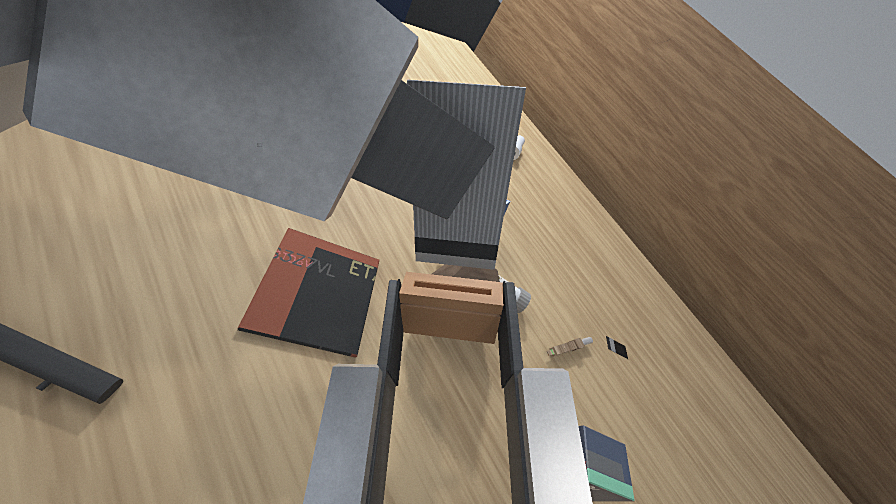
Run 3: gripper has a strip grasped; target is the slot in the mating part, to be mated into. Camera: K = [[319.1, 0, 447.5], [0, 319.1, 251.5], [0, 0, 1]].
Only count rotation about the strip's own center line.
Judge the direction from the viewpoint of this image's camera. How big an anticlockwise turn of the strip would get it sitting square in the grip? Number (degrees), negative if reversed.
31
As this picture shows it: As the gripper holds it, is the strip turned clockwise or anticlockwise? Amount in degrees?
Clockwise, 31°
